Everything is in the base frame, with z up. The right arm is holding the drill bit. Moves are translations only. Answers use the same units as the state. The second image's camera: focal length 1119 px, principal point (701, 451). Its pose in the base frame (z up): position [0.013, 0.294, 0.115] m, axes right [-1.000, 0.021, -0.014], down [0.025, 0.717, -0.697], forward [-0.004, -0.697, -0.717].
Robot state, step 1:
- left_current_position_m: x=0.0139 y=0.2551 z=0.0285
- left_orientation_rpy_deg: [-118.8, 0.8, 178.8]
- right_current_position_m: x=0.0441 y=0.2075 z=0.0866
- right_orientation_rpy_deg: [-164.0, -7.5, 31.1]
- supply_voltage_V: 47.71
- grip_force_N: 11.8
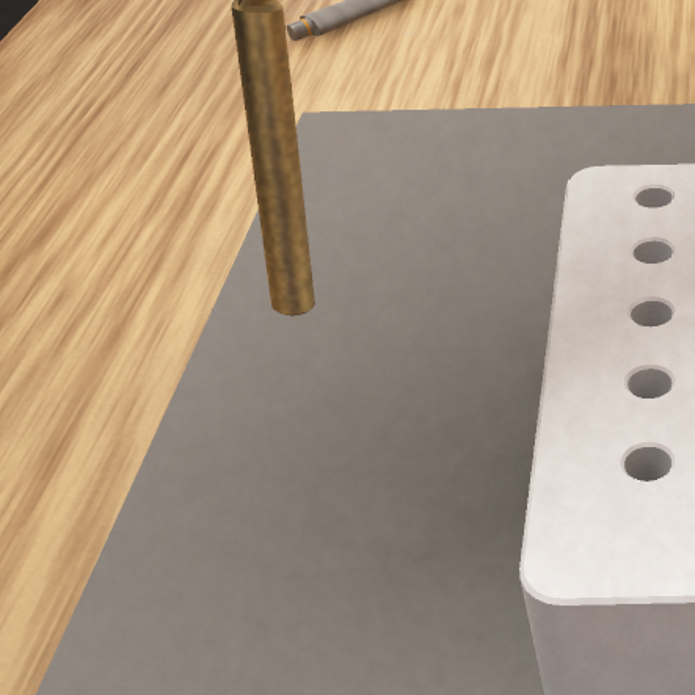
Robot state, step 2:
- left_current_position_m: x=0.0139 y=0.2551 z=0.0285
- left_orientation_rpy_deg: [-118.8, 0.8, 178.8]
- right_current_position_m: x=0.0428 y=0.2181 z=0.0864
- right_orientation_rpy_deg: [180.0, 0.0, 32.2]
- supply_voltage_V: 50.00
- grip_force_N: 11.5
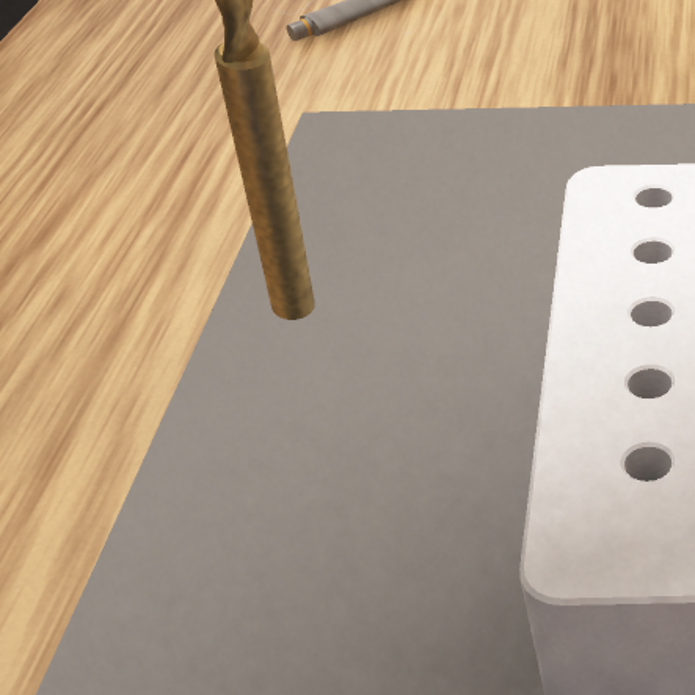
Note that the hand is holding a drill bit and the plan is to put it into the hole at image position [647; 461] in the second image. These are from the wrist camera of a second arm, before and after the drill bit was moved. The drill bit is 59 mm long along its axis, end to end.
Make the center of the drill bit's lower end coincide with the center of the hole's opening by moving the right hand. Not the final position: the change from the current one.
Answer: x=-0.0310 y=0.0006 z=-0.0206
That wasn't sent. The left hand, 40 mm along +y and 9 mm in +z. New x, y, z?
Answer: x=0.0139 y=0.2951 z=0.0375
